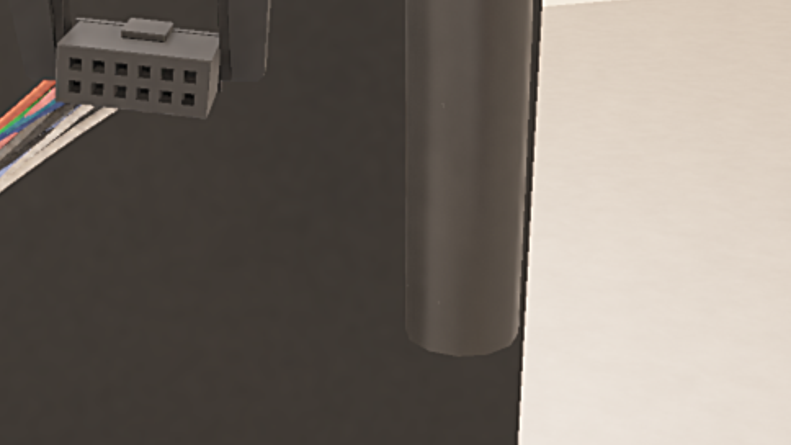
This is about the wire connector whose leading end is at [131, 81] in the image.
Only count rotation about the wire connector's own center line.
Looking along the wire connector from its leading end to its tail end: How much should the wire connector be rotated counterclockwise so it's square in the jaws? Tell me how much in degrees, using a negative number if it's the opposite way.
6
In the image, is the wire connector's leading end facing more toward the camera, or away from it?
toward
